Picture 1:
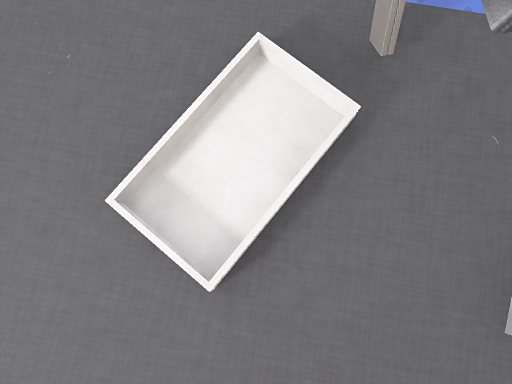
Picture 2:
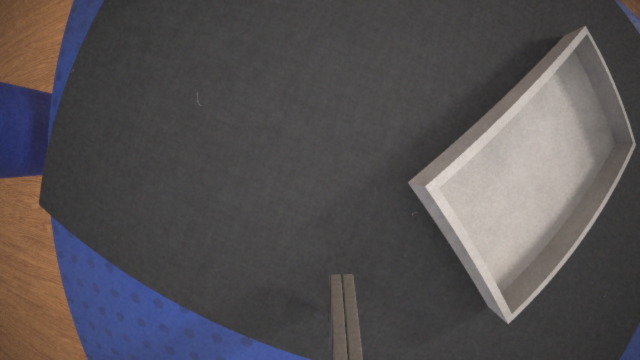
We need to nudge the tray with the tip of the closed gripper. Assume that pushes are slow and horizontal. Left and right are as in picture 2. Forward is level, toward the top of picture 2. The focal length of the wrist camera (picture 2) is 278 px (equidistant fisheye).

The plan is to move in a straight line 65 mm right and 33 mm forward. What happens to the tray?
It slides along with almost no turn.
